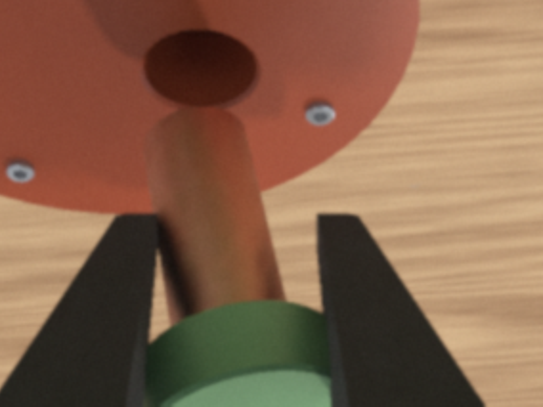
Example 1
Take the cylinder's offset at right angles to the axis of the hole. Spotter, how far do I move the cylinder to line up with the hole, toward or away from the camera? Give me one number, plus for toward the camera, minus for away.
+1.2 mm

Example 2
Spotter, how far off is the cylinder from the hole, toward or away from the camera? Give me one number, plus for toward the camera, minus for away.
-1.2 mm

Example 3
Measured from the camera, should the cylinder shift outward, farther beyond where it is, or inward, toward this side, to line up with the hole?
Inward

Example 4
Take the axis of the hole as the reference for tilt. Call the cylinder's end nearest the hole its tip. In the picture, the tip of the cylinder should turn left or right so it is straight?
right

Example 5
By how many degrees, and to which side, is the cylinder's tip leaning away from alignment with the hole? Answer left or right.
10 degrees, left
